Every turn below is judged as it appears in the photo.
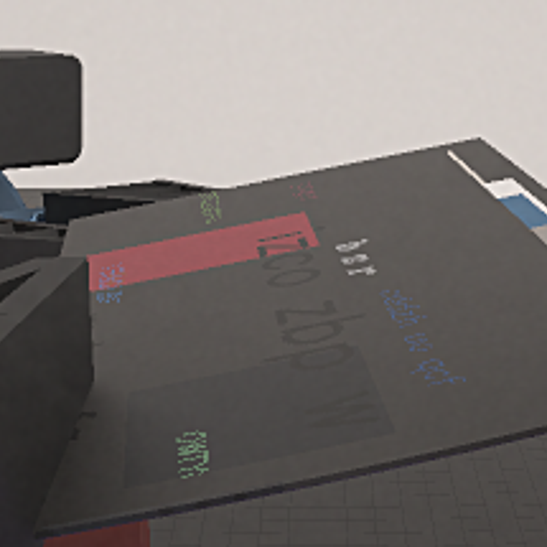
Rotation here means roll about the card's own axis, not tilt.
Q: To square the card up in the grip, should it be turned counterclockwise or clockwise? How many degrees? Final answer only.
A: clockwise, 10 deg
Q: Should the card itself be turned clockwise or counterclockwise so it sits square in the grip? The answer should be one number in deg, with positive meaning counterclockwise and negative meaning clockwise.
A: -10
